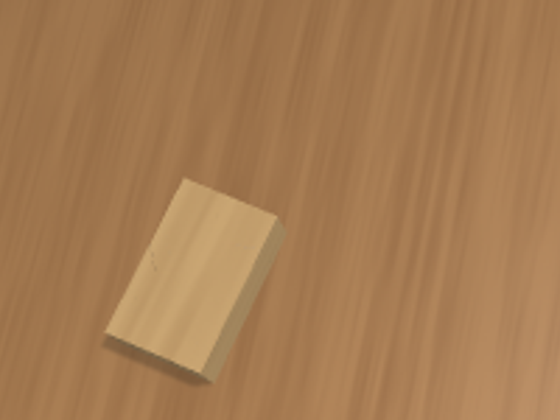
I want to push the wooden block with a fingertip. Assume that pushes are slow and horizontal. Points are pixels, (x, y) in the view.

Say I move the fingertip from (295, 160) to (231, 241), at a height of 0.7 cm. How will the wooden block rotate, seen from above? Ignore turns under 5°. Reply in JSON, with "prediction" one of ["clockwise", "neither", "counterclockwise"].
{"prediction": "neither"}
